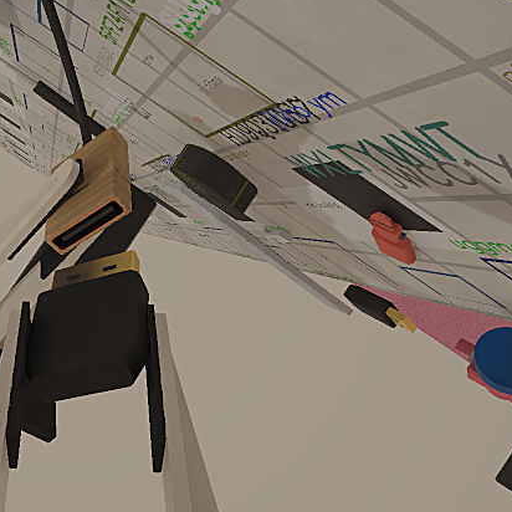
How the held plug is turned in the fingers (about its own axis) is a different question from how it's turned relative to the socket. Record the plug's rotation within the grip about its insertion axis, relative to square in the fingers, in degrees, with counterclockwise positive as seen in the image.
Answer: +23°

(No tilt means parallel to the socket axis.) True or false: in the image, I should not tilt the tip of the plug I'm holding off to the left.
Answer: False

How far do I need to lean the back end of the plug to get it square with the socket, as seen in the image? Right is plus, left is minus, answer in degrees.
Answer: 5°

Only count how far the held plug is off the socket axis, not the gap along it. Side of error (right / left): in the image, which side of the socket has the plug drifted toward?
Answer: Right

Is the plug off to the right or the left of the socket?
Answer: It's off to the right.

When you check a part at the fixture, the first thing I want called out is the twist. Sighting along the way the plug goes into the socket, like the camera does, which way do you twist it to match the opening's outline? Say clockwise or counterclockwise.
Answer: counterclockwise

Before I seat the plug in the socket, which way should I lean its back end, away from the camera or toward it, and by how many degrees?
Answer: Away from the camera, by 3 degrees.
